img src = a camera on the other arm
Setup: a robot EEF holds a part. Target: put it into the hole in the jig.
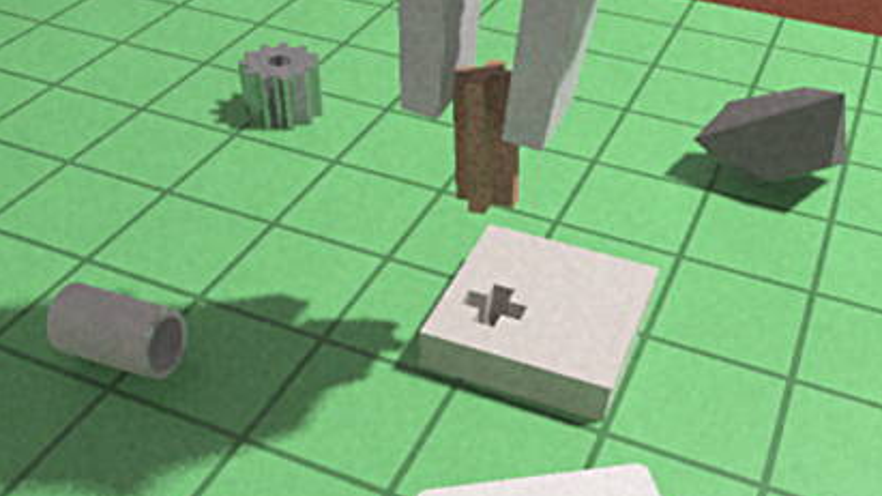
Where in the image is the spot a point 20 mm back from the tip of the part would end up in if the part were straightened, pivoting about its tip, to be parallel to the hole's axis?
(493, 123)
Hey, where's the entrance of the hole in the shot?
(494, 305)
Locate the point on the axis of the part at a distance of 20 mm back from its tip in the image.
(486, 118)
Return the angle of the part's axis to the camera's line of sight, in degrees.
63
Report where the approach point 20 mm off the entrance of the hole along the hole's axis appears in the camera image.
(499, 242)
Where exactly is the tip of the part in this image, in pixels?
(487, 200)
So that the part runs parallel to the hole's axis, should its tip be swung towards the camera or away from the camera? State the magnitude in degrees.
6° away
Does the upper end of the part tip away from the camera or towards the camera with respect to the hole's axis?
Away
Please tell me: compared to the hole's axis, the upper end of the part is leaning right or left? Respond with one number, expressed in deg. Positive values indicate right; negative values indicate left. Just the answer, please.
-4
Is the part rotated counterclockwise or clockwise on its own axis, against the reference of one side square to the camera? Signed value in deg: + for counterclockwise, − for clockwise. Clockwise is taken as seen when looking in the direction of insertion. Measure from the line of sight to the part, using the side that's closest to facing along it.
-21
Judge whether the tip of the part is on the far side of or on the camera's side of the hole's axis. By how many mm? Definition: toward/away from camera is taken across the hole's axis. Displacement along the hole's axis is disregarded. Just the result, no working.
4.2 mm to the far side
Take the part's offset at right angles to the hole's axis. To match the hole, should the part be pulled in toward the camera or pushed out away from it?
Pulled in
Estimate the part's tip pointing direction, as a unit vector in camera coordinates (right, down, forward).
[0.04, 0.74, 0.67]
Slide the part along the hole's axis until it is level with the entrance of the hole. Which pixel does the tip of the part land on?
(480, 293)
